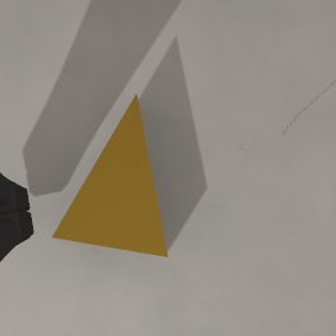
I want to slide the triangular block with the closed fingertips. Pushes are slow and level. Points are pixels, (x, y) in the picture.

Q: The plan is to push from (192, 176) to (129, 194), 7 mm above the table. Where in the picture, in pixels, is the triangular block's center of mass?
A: (120, 195)

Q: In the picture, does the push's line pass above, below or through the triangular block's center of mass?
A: Through it

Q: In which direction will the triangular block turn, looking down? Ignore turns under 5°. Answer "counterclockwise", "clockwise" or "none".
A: none
